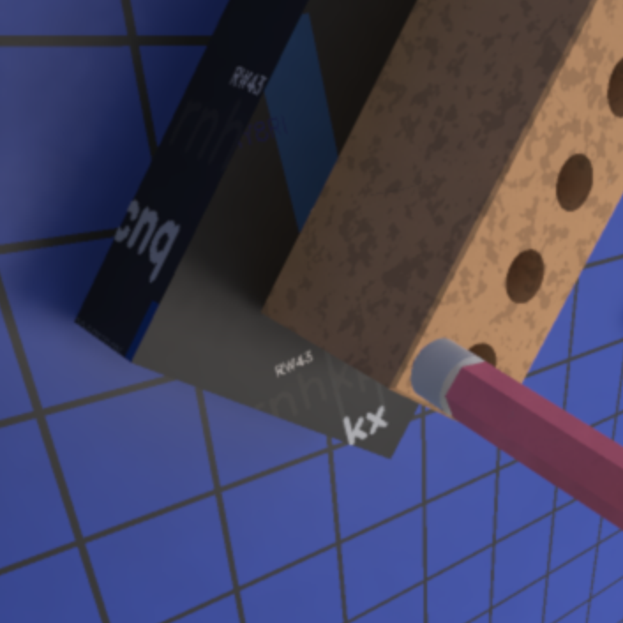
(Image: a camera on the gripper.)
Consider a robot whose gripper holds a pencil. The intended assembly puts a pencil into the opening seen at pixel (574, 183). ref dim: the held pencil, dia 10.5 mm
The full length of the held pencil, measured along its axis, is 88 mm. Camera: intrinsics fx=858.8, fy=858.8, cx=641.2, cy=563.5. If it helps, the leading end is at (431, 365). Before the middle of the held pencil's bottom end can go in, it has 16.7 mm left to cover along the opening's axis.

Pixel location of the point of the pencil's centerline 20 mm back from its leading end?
(519, 422)

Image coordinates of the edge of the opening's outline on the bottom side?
(564, 210)

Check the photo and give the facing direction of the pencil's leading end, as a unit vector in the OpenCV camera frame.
[-0.78, -0.52, 0.35]

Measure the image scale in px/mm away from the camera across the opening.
3.3

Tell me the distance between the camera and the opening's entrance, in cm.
18.8 cm

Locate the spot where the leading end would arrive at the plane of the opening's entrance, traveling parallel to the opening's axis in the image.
(366, 329)

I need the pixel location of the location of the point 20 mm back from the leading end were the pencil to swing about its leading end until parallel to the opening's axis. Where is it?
(517, 413)

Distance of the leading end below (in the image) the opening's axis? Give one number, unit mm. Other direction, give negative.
+40

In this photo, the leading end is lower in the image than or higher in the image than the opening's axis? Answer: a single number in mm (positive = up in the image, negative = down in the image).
-40

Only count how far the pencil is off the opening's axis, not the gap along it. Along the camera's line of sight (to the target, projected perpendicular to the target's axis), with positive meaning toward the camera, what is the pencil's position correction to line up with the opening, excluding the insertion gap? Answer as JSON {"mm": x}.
{"mm": -38}

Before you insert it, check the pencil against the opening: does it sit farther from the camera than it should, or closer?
Closer

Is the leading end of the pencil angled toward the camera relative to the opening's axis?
yes

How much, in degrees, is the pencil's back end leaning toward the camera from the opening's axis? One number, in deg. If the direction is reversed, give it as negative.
-4
